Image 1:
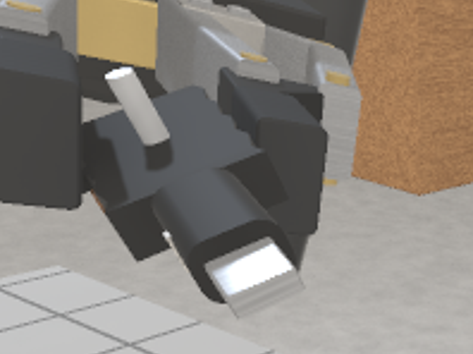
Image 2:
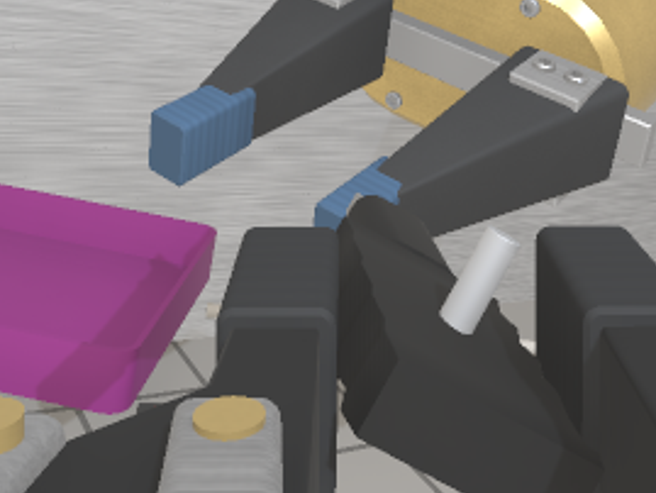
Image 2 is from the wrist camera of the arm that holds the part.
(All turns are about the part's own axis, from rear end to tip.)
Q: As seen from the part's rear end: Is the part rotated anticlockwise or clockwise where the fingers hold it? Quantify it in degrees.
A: 30° clockwise
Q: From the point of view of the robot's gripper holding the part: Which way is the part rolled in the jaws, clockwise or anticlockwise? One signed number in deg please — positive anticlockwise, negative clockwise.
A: -30
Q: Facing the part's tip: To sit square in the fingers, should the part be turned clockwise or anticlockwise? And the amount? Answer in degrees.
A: 30° clockwise
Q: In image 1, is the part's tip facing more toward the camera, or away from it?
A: toward
